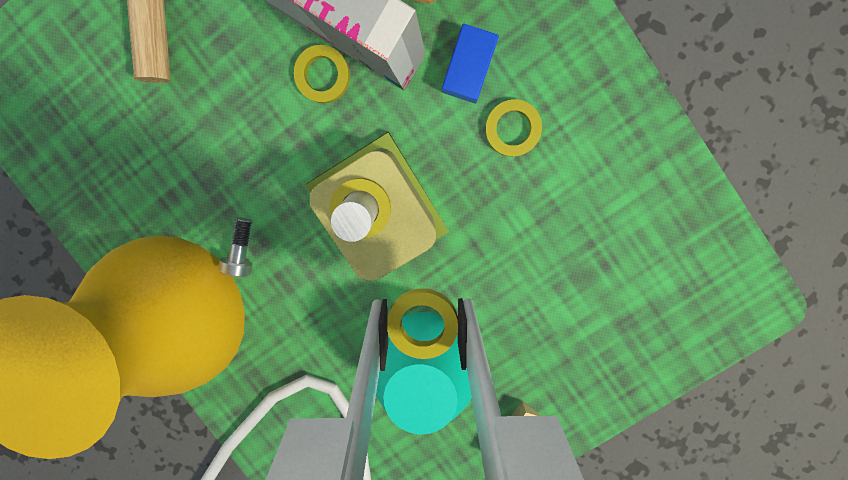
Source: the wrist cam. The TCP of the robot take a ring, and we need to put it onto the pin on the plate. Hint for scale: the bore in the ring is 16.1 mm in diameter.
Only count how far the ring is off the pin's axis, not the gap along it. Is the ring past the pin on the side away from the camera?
Yes
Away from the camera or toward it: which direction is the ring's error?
Away from the camera.
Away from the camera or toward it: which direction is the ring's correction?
Toward the camera.
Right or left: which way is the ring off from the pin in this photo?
It's off to the right.
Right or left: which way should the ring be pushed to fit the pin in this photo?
It should be pushed to the left.
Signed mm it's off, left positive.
-34.4 mm
